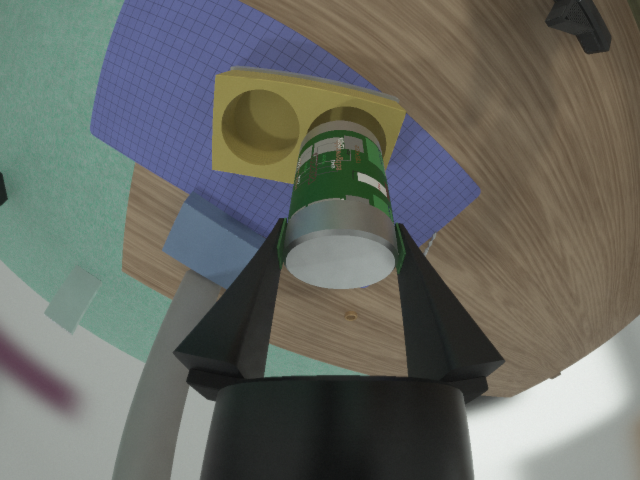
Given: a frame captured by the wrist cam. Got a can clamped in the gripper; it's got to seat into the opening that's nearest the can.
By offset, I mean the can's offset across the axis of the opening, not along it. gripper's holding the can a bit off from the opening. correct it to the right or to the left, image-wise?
to the right
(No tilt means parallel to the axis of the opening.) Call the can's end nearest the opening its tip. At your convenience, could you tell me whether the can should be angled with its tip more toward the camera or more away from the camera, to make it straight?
Away
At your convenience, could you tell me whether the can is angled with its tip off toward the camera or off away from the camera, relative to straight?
Toward
